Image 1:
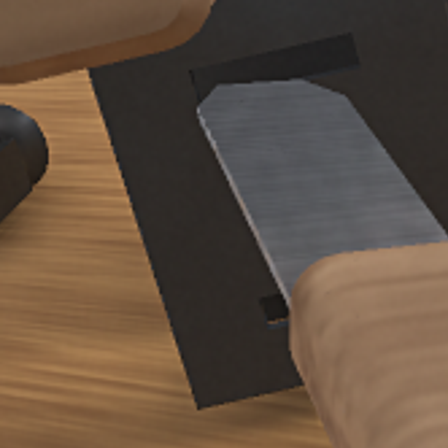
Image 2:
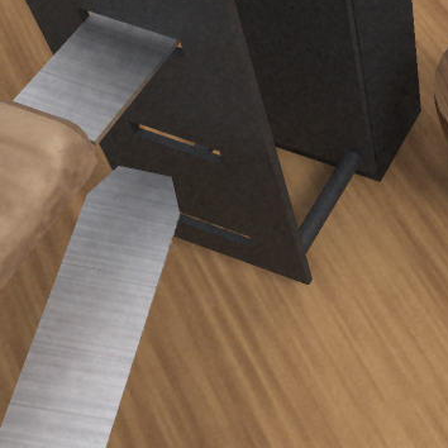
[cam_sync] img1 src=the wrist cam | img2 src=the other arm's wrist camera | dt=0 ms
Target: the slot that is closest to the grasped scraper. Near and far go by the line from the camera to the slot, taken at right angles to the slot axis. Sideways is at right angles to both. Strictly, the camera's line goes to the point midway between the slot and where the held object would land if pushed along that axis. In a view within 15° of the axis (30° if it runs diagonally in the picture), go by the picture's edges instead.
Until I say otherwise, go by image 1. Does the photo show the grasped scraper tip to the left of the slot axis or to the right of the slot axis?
left
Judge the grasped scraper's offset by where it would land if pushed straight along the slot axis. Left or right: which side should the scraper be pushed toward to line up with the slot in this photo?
right
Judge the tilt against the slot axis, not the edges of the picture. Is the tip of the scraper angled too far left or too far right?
Too far left
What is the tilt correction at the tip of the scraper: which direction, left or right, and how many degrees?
Right, 16°
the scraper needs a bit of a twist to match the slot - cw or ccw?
ccw
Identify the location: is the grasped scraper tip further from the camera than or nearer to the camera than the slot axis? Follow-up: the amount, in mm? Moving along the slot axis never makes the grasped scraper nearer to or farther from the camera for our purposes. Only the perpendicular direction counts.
0.4 mm nearer
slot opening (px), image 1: [275, 69]
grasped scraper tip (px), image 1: [259, 84]
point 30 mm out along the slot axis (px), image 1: [258, 140]
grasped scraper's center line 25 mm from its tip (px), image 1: [303, 156]
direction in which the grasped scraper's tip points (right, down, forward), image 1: [-0.34, -0.37, 0.87]
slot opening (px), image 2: [176, 142]
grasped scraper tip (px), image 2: [145, 171]
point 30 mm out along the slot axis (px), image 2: [94, 251]
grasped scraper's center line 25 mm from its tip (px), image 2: [108, 279]
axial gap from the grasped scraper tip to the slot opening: 9.7 mm
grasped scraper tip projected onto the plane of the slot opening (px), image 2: [170, 138]
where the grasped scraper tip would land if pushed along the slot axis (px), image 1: [265, 63]
